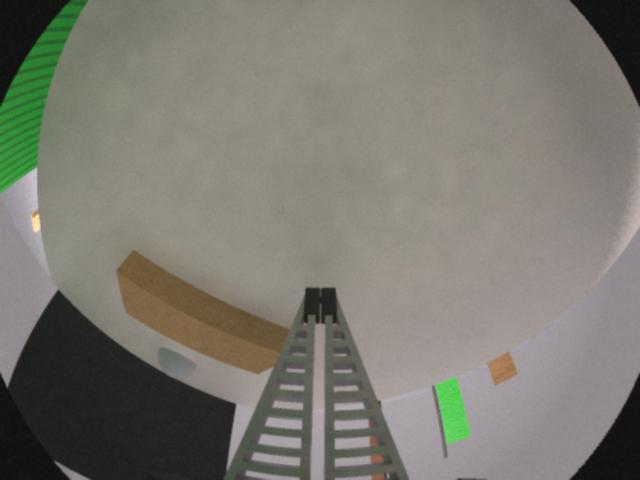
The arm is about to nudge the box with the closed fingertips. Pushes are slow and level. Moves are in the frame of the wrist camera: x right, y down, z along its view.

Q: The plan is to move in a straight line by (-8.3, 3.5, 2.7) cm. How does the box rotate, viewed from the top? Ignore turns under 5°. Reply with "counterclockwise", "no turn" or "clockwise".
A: no turn
